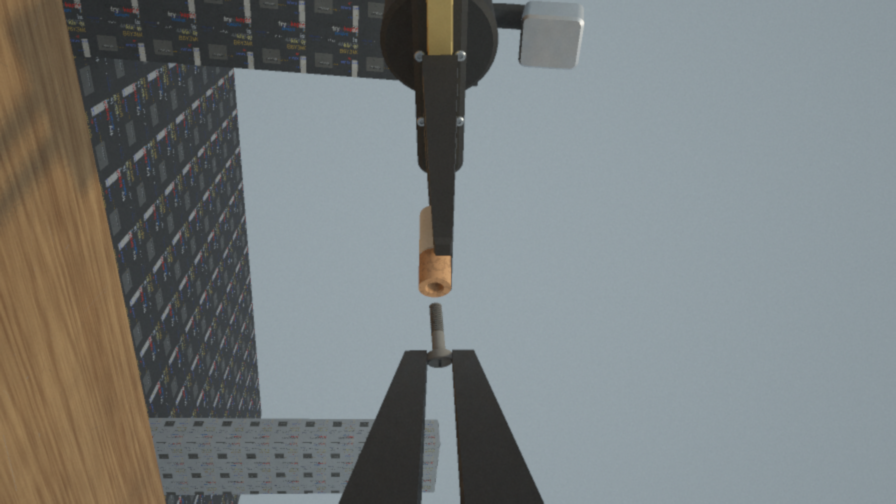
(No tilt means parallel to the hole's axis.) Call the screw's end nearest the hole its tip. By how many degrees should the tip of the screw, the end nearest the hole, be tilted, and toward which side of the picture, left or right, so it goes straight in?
4° to the right
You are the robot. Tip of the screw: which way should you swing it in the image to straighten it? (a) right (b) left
a
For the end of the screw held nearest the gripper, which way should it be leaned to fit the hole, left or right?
left
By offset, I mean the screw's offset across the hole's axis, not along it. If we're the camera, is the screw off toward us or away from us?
toward us
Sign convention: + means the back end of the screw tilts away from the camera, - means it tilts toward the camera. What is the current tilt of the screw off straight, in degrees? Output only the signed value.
+5
